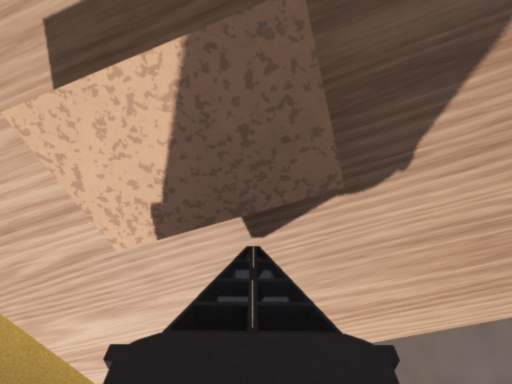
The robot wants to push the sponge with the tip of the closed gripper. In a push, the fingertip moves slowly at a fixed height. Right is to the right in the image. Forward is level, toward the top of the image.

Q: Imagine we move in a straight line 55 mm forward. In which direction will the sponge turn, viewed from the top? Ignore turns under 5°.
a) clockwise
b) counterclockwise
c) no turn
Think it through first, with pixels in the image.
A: The push goes from [253, 251] to [252, 159].
In the image, it goes mostly up.
The center of mass is at [193, 138]. Projected to the push's height, it's at [196, 133].
The push's line passes right of the center of mass.
Pushing up, right of the center of mass, turns it counterclockwise.
Answer: b
